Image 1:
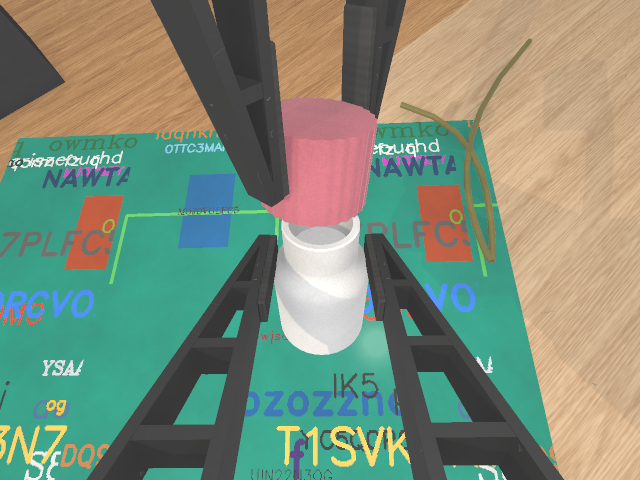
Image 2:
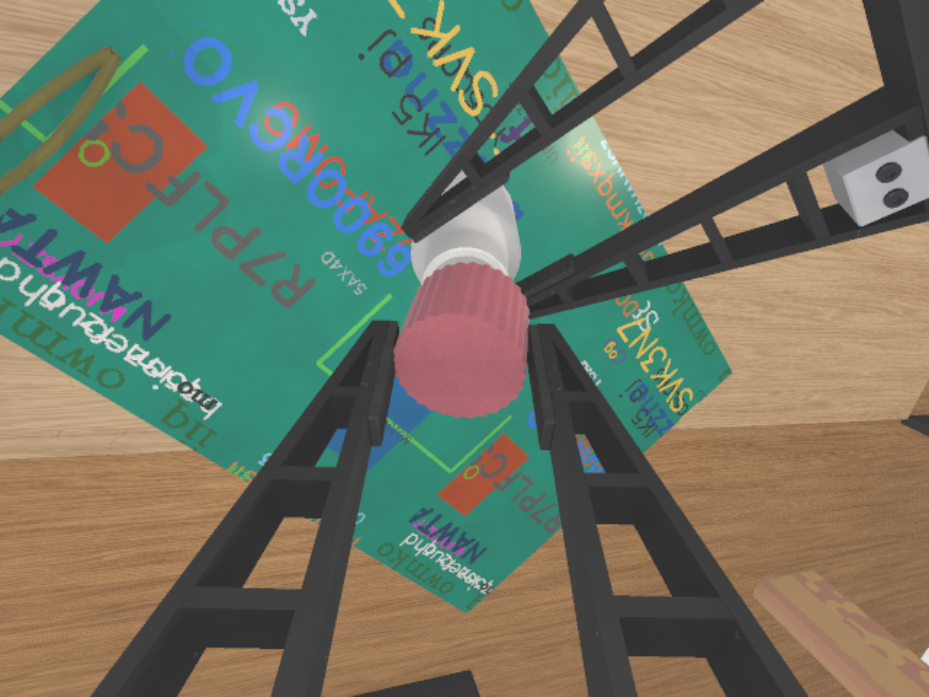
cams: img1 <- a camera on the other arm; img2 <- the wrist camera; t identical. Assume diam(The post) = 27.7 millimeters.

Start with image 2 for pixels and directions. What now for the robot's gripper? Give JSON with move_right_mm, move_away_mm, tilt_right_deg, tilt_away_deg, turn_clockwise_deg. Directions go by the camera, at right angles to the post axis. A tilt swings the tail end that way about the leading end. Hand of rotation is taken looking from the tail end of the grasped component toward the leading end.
{"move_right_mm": -1.7, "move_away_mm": -1.8, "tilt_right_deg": 7, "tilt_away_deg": -1, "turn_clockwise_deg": 0}
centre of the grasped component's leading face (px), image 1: x=313, y=195
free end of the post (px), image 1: x=320, y=221
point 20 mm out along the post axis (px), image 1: x=320, y=173
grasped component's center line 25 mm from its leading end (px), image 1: x=316, y=119
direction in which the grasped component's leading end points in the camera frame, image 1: [-0.05, 0.78, 0.62]
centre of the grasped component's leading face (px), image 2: x=470, y=314
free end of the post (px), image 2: x=465, y=289
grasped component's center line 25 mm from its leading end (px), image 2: x=458, y=367
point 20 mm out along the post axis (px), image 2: x=464, y=324
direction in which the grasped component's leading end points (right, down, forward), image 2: [0.13, -0.60, 0.79]
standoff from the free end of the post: 11.6 mm
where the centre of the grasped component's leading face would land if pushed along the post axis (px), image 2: x=470, y=294
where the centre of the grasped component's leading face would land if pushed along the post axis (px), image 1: x=313, y=222

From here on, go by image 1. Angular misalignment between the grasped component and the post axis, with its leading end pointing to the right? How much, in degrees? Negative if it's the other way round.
-4

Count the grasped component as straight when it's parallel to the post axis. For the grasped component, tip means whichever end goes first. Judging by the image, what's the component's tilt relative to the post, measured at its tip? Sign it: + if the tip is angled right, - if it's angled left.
-4°
